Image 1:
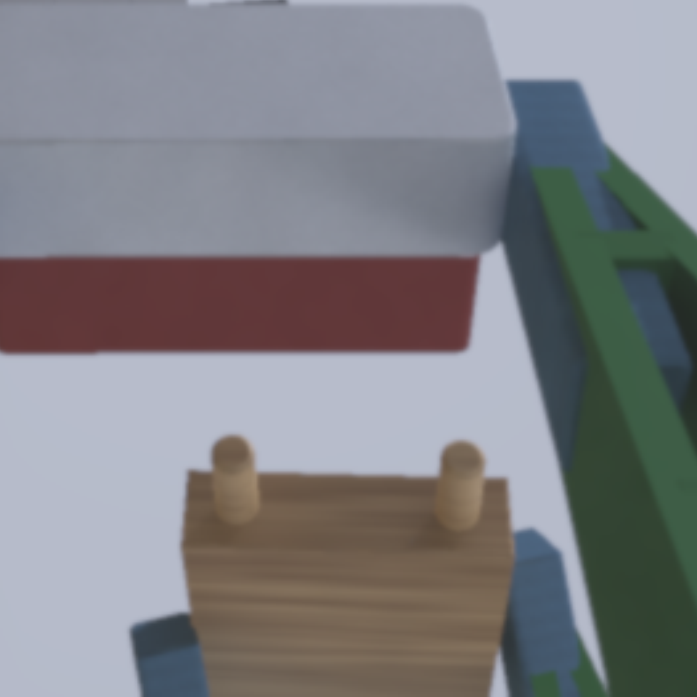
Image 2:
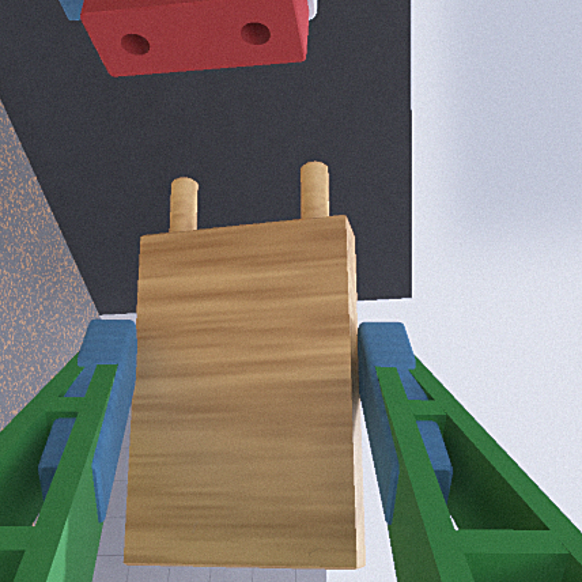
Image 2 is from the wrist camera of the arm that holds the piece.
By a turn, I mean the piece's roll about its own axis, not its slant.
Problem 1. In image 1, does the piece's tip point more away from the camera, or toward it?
Toward
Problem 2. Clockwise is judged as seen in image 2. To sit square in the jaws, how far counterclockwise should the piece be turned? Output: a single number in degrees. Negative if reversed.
-16
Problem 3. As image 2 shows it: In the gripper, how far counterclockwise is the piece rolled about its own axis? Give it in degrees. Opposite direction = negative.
16
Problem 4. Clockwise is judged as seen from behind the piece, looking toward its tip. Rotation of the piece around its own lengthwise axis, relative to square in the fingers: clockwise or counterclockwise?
Counterclockwise
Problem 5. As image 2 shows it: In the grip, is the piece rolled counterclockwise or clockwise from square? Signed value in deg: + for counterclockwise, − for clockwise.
16
